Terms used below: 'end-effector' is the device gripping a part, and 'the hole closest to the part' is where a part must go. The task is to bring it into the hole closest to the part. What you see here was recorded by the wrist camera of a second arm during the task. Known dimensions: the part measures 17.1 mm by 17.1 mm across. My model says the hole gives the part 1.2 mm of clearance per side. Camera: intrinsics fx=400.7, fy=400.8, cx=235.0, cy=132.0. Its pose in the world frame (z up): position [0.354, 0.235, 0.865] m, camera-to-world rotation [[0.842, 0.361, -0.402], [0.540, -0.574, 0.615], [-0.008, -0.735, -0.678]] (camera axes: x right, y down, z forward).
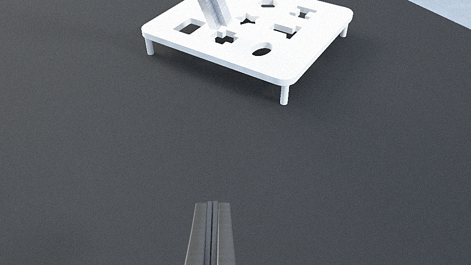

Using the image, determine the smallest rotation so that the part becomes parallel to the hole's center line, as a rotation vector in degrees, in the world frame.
[-20, 6, 0]
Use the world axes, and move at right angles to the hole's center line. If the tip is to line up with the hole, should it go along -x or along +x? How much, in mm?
+x, 3.0 mm
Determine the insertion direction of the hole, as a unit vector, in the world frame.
[0.00, 0.00, -1.00]
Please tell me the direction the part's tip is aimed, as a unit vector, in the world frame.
[0.10, 0.33, -0.94]
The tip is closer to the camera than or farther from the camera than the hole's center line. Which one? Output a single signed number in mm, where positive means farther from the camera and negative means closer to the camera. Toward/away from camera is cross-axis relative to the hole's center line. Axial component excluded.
1.4
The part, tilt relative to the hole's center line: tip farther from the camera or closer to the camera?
farther
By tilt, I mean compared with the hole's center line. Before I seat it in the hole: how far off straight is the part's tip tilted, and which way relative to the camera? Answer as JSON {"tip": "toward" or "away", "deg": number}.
{"tip": "away", "deg": 13}
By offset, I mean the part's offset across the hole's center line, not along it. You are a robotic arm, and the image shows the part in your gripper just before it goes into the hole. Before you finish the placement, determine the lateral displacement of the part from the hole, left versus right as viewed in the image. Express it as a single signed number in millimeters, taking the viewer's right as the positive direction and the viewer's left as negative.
-2.6 mm
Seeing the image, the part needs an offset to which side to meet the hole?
The right
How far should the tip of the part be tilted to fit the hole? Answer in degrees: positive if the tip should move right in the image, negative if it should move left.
-16°
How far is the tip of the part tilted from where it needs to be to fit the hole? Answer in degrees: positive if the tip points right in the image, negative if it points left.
+16°
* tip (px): (220, 21)
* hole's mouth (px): (224, 36)
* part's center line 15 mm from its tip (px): (213, 4)
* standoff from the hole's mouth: 11.8 mm
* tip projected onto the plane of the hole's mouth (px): (220, 36)
